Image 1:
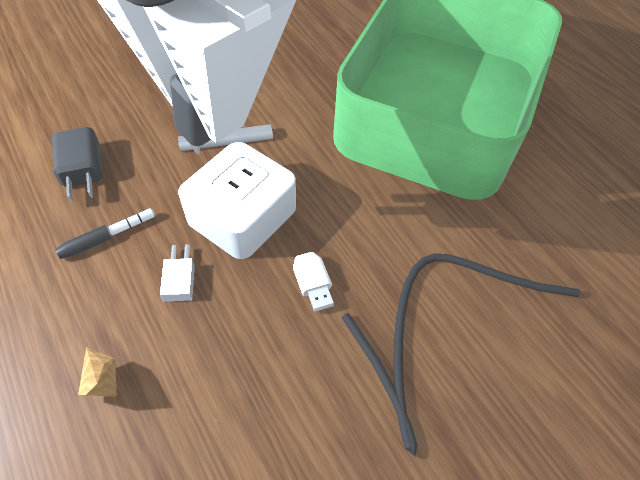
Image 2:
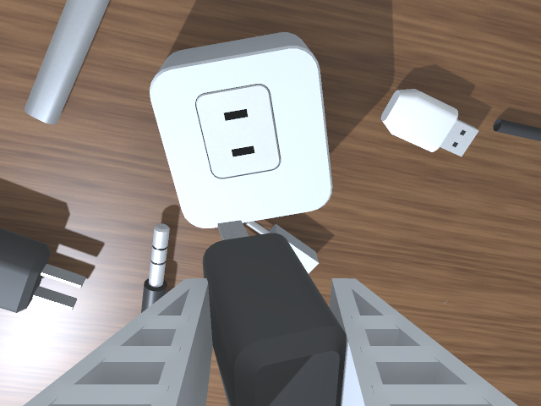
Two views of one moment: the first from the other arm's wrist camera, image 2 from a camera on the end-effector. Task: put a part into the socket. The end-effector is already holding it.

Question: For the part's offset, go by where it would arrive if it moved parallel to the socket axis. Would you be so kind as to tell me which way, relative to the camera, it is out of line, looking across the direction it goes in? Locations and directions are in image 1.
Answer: Toward the camera
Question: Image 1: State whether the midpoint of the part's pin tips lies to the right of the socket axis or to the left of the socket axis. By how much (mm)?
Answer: Left, 17 mm
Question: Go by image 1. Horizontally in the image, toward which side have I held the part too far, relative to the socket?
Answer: The left.
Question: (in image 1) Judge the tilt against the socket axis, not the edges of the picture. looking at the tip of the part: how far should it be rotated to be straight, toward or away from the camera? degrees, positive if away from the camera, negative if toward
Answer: -11°
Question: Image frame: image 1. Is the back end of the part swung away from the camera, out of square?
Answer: No
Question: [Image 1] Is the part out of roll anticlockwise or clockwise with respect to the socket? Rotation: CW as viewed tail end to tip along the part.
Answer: Clockwise
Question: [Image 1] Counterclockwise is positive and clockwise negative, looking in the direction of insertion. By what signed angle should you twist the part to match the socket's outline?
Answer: +9°
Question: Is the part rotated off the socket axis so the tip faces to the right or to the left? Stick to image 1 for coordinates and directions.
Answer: Left
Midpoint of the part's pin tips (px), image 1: (204, 144)
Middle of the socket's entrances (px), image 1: (240, 178)
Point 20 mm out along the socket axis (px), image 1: (237, 156)
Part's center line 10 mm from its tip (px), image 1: (204, 134)
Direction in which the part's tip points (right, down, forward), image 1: [-0.19, 0.41, 0.89]
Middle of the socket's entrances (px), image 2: (239, 133)
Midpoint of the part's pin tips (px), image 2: (230, 244)
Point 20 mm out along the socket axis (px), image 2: (240, 156)
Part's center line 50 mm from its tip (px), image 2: (288, 384)
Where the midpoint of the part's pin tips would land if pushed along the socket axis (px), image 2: (231, 182)
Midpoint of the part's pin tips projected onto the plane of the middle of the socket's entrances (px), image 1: (214, 190)
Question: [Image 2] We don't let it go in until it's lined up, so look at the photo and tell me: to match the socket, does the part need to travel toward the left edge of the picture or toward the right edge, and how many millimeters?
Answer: Toward the right edge, 3 mm
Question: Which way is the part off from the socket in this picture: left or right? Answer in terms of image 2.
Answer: left
